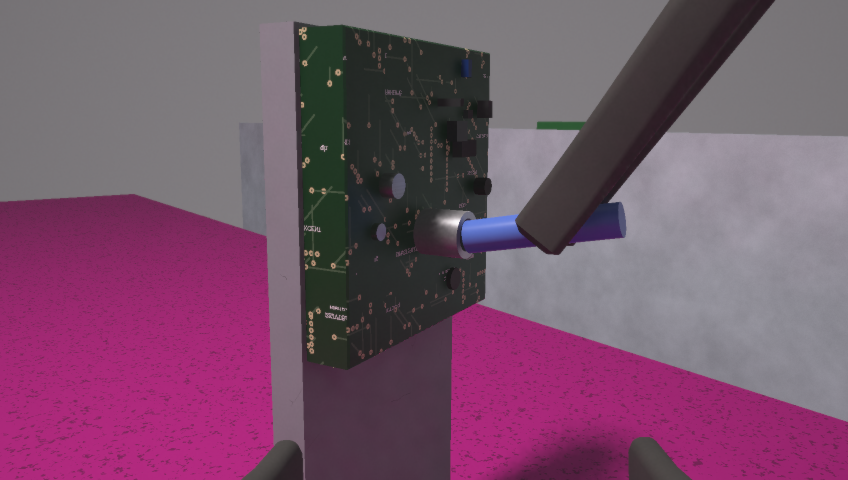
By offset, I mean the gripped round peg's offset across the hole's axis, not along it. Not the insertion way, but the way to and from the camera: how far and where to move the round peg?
1.4 mm farther from the camera

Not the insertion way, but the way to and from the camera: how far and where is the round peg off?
1.4 mm too close to the camera

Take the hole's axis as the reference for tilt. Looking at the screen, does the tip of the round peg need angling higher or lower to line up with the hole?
Higher

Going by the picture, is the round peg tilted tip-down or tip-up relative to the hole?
tip-down

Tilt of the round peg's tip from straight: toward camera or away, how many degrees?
Toward, 2.4°

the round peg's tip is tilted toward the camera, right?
yes
